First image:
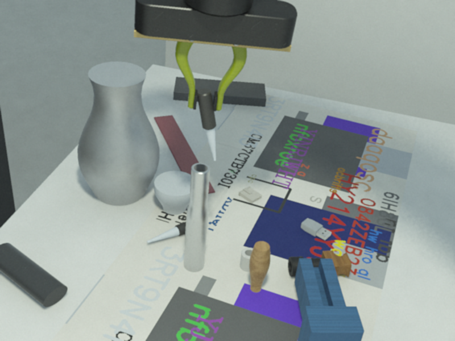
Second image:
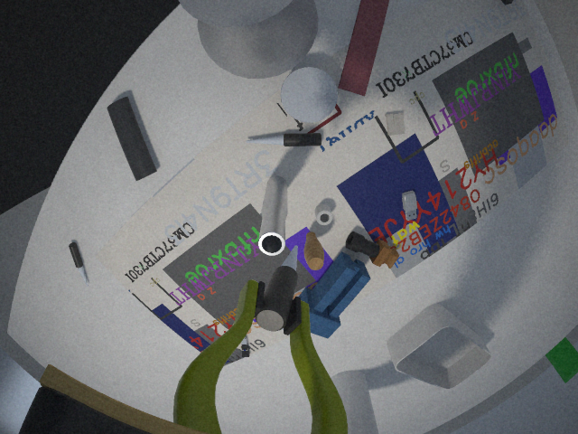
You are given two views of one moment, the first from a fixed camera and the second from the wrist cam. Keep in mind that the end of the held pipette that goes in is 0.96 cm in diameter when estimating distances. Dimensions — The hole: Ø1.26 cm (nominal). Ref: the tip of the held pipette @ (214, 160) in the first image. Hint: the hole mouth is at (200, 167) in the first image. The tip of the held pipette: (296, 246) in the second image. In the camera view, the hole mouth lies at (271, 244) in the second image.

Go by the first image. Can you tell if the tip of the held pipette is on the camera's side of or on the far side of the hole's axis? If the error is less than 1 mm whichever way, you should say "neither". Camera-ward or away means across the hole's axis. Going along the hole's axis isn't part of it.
far side
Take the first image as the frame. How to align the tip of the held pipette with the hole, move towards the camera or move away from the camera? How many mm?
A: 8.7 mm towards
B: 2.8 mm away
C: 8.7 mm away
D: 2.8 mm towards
A
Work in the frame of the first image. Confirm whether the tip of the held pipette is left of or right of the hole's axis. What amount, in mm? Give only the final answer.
right, 12.0 mm
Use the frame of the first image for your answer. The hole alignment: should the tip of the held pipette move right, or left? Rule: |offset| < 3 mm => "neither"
left
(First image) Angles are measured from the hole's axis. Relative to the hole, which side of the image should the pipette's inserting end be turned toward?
Left
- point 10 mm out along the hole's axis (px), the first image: (201, 158)
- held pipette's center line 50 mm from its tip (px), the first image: (207, 112)
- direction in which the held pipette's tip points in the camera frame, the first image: [0.12, 0.81, 0.58]
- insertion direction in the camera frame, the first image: [-0.08, 0.82, 0.57]
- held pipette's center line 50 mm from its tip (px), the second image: (280, 292)
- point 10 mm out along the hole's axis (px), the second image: (271, 252)
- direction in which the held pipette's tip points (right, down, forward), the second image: [0.16, -0.30, 0.94]
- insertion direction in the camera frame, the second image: [-0.02, -0.40, 0.91]
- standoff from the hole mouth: 3.8 mm
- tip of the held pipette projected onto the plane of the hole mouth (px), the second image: (296, 243)
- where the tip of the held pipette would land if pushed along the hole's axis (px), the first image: (214, 163)
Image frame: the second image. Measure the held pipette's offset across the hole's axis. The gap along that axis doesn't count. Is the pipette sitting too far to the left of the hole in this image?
No
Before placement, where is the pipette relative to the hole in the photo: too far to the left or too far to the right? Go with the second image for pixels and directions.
It's too far to the right.
